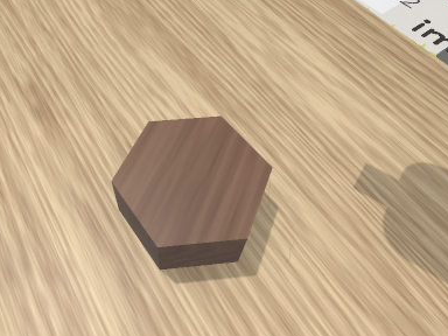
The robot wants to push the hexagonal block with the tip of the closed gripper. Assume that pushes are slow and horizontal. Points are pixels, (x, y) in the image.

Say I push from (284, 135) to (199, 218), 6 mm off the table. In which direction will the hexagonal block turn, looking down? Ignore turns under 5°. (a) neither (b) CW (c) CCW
b
